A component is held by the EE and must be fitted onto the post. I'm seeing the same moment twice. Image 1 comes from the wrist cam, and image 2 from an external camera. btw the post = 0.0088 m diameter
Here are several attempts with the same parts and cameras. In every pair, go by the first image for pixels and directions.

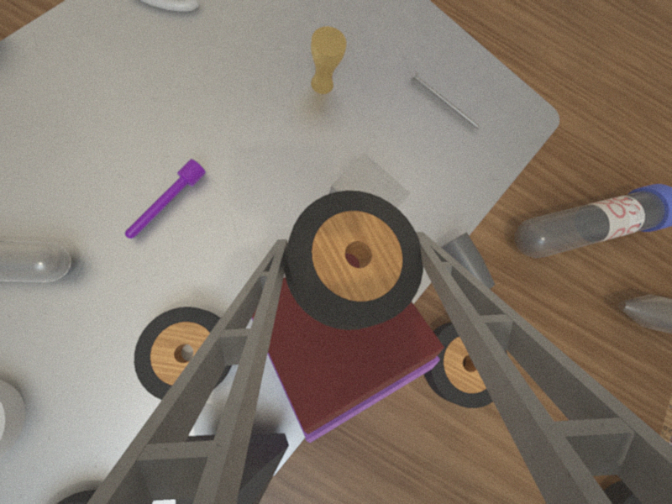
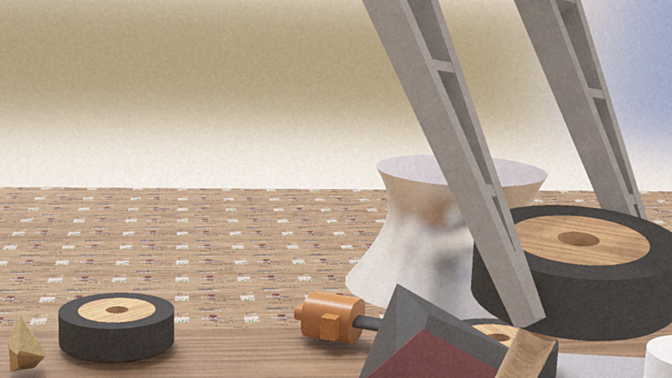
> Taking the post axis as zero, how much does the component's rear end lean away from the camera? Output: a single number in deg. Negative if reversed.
-13
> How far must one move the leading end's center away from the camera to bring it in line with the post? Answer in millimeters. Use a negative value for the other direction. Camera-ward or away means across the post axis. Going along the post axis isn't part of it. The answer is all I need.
-4.1
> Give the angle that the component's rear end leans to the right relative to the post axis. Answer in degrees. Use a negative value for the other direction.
15
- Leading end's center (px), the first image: [347, 265]

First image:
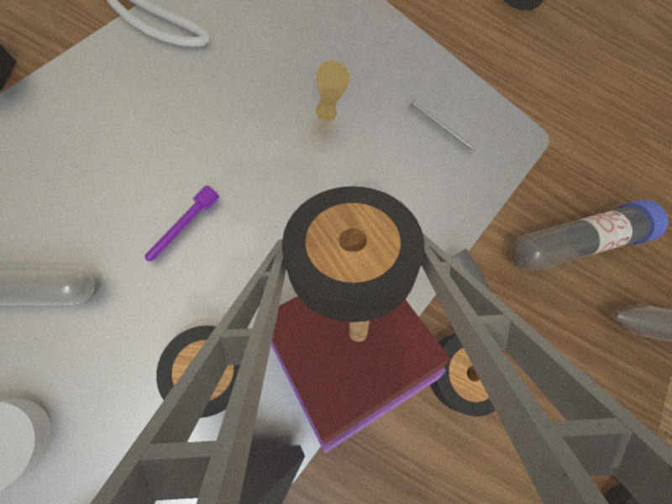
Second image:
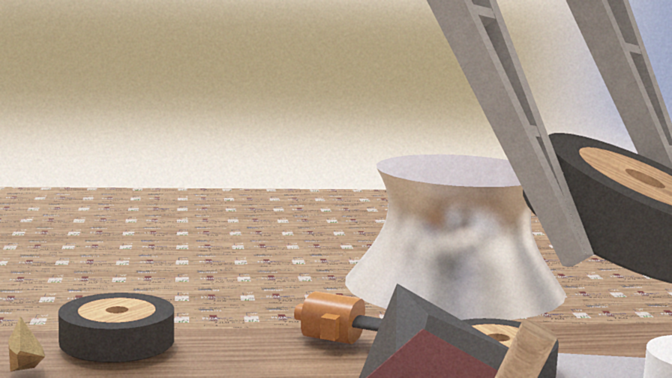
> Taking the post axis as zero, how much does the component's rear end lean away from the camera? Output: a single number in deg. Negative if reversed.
-1
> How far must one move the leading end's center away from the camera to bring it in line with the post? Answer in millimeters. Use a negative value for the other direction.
-4.5
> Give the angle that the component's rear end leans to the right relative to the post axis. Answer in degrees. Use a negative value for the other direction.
0
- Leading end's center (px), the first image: [352, 261]

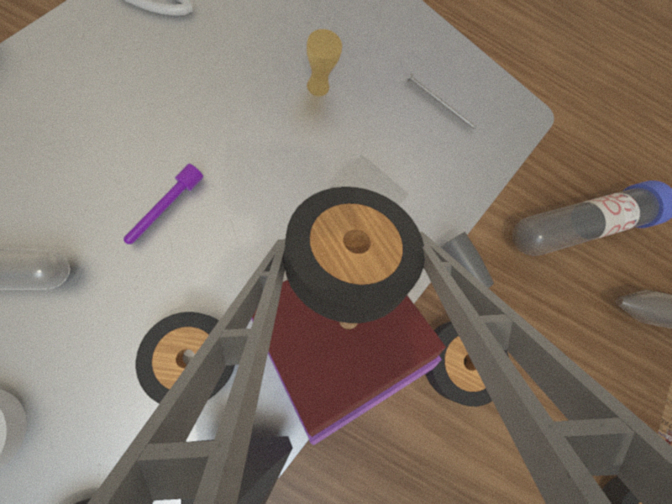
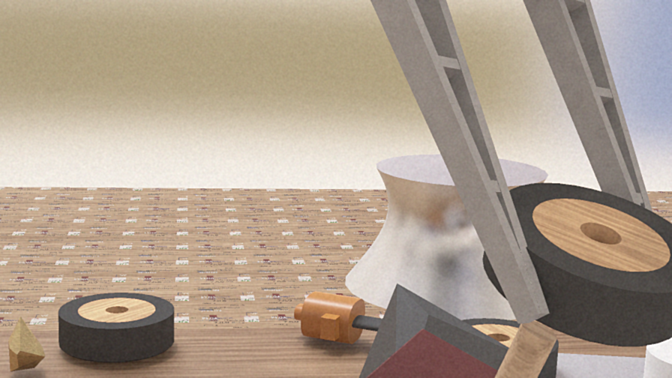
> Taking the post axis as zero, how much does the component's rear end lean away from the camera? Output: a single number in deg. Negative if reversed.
1
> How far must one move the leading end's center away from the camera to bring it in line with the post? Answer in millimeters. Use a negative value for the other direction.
-4.7
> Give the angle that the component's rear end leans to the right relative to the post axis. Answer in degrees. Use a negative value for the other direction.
11
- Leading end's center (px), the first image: [348, 262]

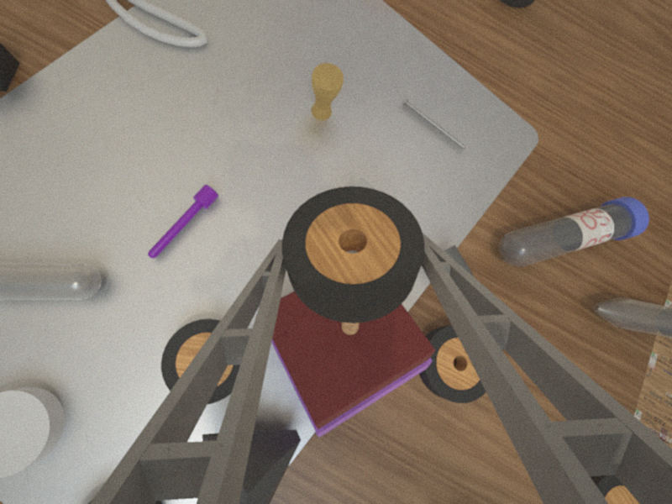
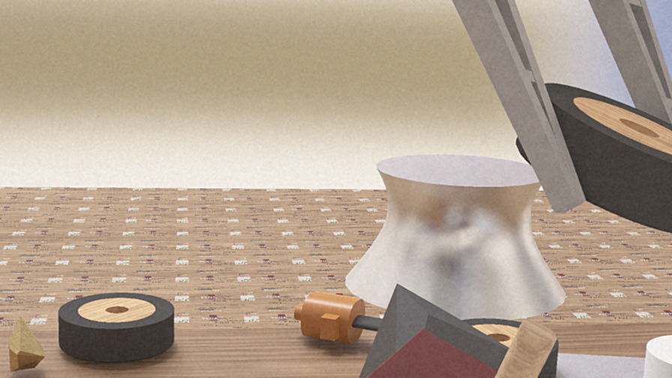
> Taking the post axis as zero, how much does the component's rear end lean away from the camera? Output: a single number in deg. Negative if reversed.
0
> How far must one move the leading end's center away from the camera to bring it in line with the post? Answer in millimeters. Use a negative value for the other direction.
0.0
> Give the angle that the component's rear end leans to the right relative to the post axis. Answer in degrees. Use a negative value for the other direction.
0
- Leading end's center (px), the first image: [352, 262]

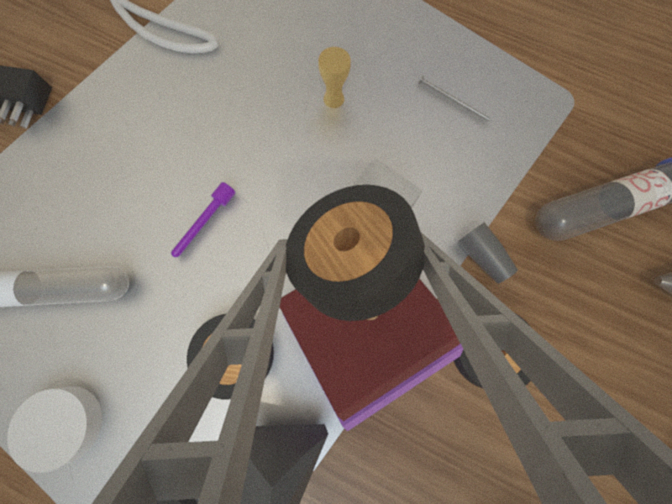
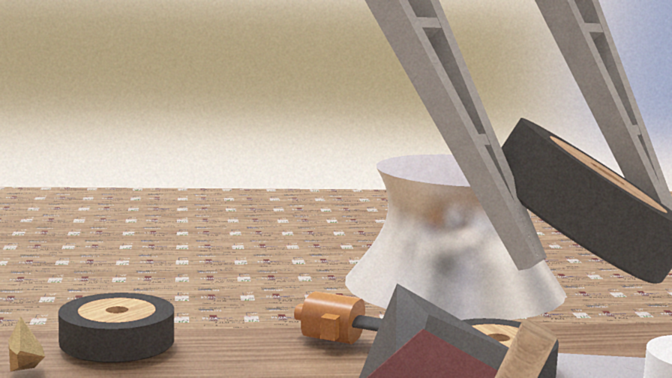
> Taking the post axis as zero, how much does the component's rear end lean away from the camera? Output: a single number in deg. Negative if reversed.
4
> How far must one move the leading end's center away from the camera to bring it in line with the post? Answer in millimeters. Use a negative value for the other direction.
4.0
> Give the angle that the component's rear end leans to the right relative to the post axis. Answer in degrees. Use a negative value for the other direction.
-12
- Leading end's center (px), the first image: [360, 260]

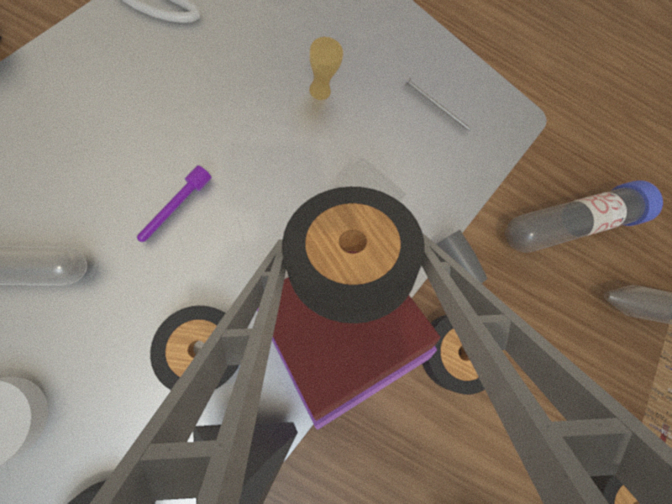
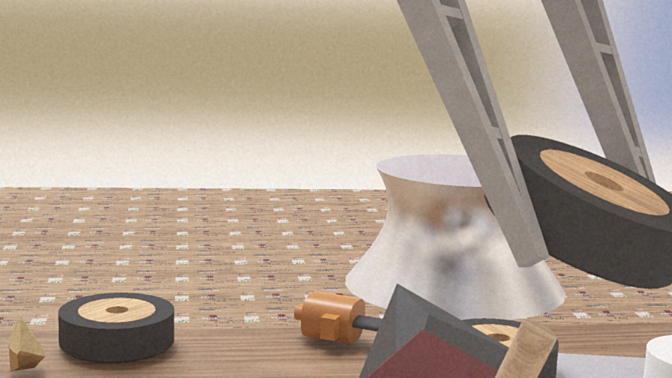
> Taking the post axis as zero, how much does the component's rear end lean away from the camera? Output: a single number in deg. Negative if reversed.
0
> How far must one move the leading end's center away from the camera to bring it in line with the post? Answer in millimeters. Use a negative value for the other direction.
2.0
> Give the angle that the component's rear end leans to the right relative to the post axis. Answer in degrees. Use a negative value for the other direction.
0
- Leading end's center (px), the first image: [352, 262]
